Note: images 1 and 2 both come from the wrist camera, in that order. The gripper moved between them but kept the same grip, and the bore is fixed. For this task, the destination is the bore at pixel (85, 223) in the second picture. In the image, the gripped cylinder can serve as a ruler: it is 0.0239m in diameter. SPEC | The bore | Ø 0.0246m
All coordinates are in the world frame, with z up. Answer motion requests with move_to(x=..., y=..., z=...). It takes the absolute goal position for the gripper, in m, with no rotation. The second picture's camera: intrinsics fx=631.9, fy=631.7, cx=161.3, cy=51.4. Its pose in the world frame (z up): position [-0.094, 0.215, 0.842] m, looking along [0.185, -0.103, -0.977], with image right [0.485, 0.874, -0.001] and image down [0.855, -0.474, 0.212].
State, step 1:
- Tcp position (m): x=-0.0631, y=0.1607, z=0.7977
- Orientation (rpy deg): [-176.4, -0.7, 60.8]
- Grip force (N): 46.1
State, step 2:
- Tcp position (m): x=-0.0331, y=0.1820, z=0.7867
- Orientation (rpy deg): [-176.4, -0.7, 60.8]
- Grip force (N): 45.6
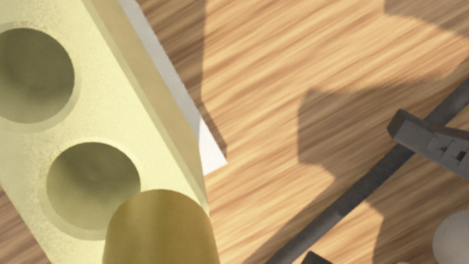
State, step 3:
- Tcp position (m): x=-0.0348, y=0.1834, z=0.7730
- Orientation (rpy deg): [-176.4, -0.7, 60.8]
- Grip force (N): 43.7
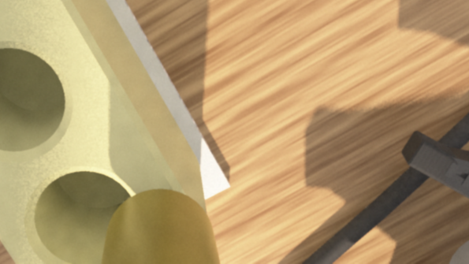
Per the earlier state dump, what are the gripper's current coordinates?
x=-0.0348, y=0.1834, z=0.7730
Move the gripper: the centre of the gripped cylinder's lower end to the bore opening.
move_to(x=-0.0430, y=0.1678, z=0.7656)
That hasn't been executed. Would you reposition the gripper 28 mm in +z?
move_to(x=-0.0348, y=0.1834, z=0.8010)
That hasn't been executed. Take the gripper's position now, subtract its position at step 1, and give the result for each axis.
x=0.0283, y=0.0227, z=-0.0247
